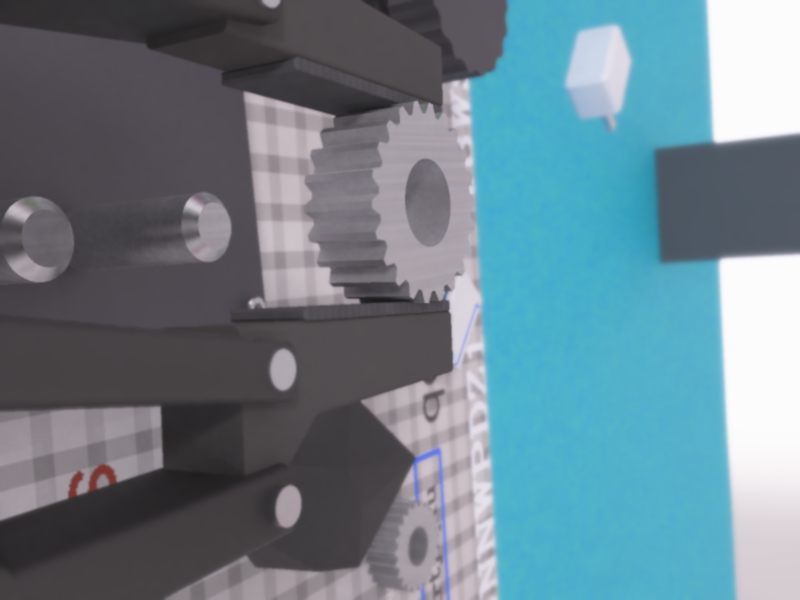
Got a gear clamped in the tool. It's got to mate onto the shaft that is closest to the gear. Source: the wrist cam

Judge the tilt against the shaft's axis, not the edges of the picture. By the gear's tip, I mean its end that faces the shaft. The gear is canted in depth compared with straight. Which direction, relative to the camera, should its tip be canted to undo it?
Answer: Toward the camera

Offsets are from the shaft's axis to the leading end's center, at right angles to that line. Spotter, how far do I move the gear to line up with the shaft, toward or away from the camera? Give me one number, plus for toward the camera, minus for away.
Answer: -4 mm
